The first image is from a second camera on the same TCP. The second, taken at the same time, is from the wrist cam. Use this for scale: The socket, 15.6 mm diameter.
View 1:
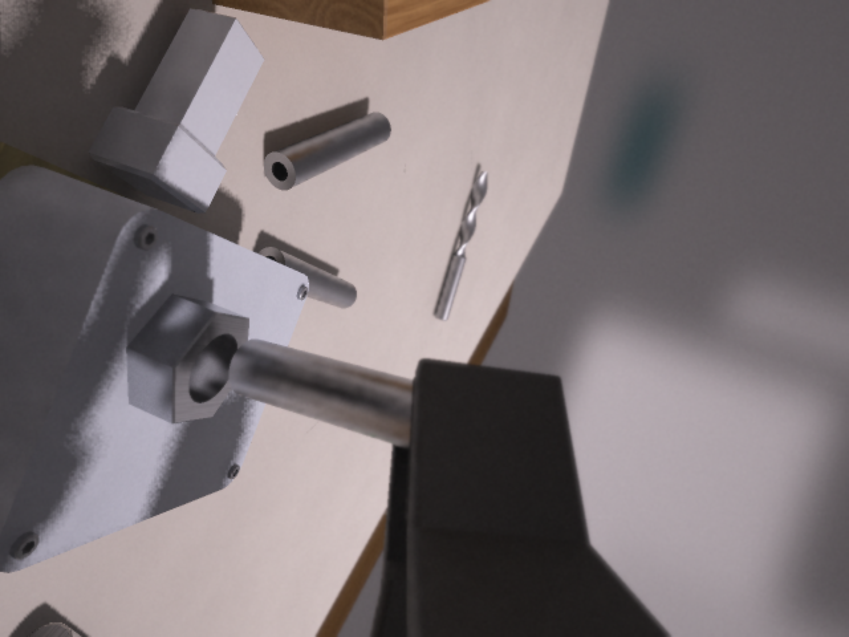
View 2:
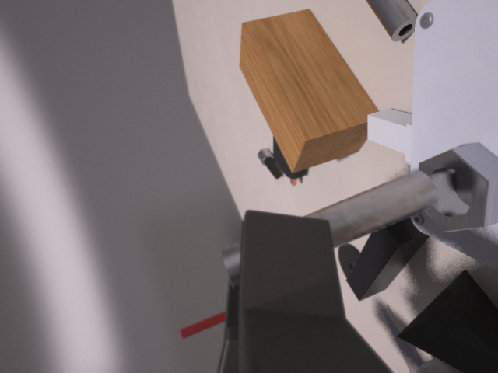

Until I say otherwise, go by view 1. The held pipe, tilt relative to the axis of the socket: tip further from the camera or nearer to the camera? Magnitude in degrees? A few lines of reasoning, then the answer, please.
If it were straight, the held pipe would be seen about 64° from end-on
It's seen about 51° from end-on
Its back end leans 64 - 51 = 13° nearer to the camera, so its tip points further from the camera
Final answer: 13° further
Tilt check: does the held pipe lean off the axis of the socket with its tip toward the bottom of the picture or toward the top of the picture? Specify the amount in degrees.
5° down
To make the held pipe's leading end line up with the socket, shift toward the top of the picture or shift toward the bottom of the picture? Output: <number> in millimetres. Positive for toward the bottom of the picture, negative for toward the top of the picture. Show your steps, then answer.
Tip at (250, 367), socket at (214, 368)
Gap along the axis ≈ 6.4 mm
Pushed straight in, it lands at (224, 356)
Its miss has a component of 14.9 px toward the top of the picture
Scale that way ≈ 4.84 px/mm
Offset = 14.9 / 4.84 = 3.1 mm
Final answer: +3.1
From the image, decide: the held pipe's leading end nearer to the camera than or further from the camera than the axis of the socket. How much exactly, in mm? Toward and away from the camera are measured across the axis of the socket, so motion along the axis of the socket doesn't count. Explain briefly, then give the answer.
View 1: tip at (250, 367), socket at (214, 368)
View 2: tip at (423, 188), socket at (447, 192)
Let g be the gap along the axis, d the offset away from view 1's camera, and s the offset downward in view 1
s ≈ -3.1 mm
In view 1 it looks 6.3 mm out along the axis: 0.88 g + 0.48 d + 0.01 s = 6.3
In view 2 it looks 5.5 mm out along the axis: 0.71 g - 0.47 d - 0.53 s = 5.5
Solving: g = 6.4 mm, d = 1.5 mm
Final answer: 1.5 mm further
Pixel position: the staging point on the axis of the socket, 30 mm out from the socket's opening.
(341, 422)
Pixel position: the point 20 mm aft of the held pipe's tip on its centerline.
(328, 390)
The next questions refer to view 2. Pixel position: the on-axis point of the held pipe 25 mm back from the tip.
(349, 219)
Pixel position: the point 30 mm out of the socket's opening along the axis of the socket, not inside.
(363, 216)
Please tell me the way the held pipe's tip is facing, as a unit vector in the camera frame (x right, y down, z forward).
[0.93, -0.37, 0.05]
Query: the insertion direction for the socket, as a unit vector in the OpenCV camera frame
[0.94, -0.22, 0.24]
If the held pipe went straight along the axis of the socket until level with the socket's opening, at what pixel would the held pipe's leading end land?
(440, 184)
